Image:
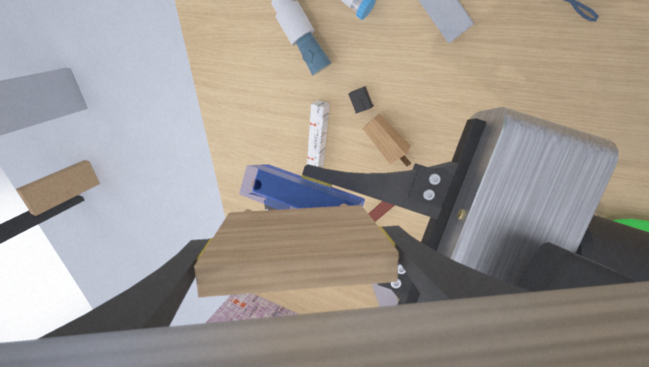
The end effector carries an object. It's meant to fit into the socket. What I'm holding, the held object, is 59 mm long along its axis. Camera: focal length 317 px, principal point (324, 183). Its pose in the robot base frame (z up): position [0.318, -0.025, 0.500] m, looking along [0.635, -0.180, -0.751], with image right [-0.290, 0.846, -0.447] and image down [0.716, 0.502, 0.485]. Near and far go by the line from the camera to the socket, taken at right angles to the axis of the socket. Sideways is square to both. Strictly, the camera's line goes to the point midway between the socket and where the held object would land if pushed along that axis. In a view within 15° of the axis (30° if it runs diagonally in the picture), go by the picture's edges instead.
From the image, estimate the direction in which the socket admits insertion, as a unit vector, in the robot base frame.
[0.48, 0.00, -0.88]
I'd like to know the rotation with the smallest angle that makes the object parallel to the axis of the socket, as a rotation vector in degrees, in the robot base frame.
[19, 3, 10]
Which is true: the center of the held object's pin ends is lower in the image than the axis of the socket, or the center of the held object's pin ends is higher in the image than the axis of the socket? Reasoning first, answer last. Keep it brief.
Leading end at (296, 210), socket at (295, 199)
Gap along the axis ≈ 8.0 mm
Pushed straight in, it lands at (302, 208)
Its miss has a component of 10.5 px toward the bottom of the picture
Scale that way ≈ 2.13 px/mm
Offset = 10.5 / 2.13 = 4.9 mm
=> lower
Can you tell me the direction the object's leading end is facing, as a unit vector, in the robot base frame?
[0.50, -0.36, -0.79]
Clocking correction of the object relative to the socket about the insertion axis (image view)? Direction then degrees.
CW 19 deg
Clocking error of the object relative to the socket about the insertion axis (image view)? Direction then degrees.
CCW 19 deg
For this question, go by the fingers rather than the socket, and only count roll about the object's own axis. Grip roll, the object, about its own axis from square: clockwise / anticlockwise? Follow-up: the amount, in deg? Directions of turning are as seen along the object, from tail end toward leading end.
0°
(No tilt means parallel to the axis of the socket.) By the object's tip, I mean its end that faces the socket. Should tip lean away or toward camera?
toward
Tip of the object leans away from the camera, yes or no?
Yes
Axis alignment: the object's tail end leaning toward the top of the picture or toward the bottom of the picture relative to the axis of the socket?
down
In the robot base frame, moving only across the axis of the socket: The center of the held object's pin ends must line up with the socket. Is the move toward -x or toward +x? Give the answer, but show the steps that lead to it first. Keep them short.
Move toward the bottom of the picture ≈ -4.9 mm, along [0.53, 0.80, 0.29]
Move away from the viewer ≈ 1.2 mm, along [0.70, -0.60, 0.39]
x: -4.9 × 0.53 + 1.2 × 0.7 = -1.8 mm
=> -x
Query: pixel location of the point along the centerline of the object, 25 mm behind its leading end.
(297, 230)
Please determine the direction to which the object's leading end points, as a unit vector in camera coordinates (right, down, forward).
[-0.10, -0.21, 0.97]
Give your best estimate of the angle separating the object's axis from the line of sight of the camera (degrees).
17
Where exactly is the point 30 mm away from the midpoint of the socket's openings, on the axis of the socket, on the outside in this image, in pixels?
(269, 209)
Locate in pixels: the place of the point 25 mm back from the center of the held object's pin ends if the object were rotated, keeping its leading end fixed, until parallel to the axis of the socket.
(273, 221)
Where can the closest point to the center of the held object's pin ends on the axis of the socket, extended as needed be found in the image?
(289, 201)
